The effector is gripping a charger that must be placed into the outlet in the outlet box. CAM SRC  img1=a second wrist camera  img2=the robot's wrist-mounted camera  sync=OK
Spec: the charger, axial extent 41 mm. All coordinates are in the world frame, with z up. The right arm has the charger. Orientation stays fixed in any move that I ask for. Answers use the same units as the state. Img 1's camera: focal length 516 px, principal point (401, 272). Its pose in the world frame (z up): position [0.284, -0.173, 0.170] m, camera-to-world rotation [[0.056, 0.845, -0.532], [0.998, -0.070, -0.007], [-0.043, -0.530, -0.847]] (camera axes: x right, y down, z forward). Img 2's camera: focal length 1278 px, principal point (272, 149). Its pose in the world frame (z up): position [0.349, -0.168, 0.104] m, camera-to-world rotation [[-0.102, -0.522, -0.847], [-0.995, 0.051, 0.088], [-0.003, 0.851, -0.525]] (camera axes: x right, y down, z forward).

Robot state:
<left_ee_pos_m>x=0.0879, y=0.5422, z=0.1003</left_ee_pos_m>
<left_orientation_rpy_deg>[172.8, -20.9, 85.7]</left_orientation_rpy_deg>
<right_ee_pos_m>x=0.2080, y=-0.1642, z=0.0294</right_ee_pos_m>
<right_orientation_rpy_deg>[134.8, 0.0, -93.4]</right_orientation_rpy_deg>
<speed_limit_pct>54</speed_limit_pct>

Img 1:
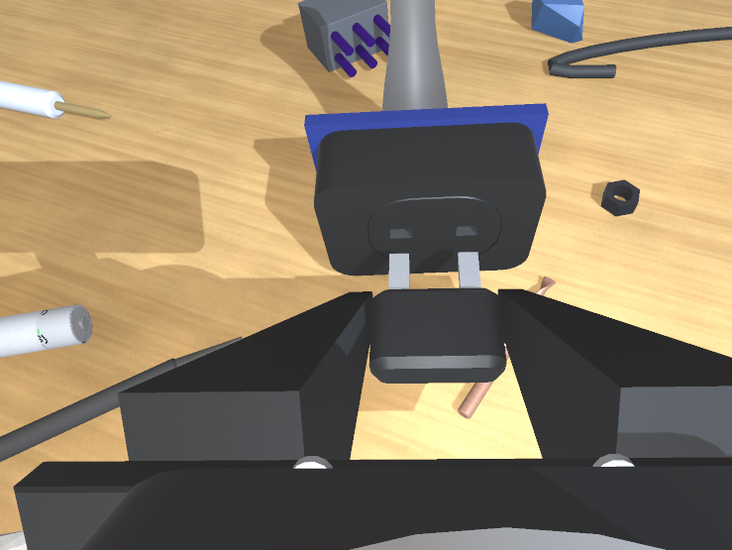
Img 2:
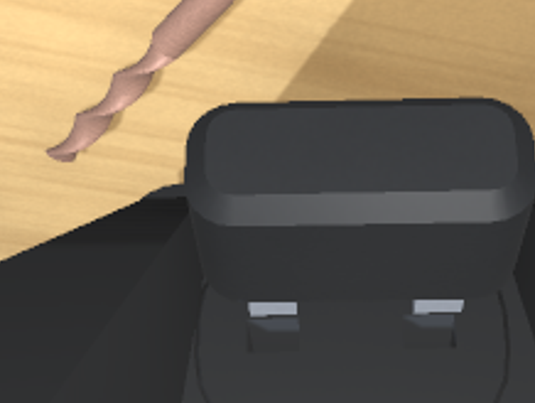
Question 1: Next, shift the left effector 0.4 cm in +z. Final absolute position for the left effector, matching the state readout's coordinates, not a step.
x=0.0879, y=0.5422, z=0.1043
